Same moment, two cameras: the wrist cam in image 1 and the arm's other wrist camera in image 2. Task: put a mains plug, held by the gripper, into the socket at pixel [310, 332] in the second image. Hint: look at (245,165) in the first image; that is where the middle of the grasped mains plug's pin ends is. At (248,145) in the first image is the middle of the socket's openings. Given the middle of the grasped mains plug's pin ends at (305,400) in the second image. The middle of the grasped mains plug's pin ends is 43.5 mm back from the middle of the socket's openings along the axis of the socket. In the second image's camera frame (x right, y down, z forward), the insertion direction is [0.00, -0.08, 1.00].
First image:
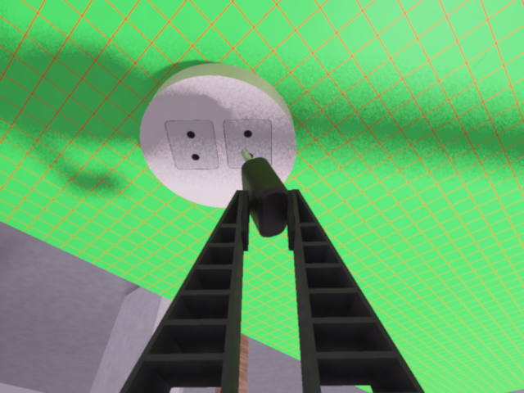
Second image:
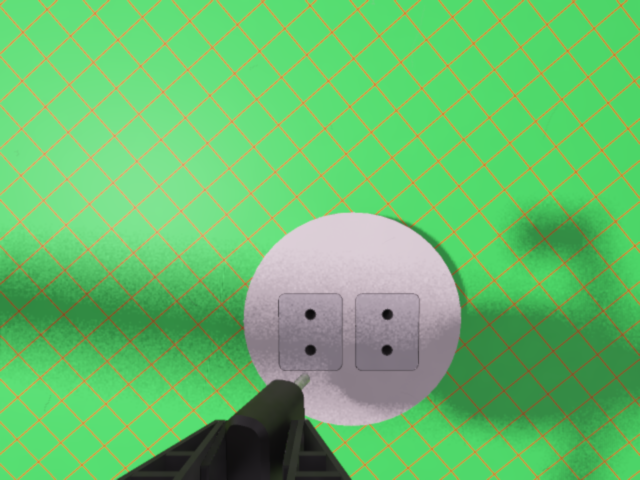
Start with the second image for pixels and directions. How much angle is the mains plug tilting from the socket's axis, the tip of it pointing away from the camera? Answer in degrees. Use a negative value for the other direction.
-3
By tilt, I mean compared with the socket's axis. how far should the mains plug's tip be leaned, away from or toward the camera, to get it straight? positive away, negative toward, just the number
+3°
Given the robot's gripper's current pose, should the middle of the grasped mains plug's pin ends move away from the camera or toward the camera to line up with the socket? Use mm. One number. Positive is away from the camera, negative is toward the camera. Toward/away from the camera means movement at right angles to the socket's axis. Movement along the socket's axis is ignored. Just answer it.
-14
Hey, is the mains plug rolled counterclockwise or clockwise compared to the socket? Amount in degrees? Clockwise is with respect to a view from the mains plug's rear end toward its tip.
0°
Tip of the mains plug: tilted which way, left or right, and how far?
21° to the right
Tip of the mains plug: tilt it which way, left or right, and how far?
21° to the left
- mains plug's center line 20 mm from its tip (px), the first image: (256,185)
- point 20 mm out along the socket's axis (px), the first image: (247,161)
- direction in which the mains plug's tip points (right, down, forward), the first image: [-0.36, -0.61, 0.70]
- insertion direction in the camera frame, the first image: [-0.01, -0.67, 0.74]
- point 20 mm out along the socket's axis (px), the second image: (308,345)
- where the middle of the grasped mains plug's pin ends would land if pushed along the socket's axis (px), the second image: (310,358)
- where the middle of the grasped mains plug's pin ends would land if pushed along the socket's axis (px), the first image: (247,127)
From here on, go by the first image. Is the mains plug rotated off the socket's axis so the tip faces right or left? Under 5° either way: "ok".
left
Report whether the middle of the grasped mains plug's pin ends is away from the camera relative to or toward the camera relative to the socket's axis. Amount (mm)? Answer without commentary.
14 mm toward
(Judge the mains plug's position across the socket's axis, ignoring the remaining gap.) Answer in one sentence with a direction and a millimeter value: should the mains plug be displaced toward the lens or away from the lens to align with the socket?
It should be displaced 14 mm away from the lens.
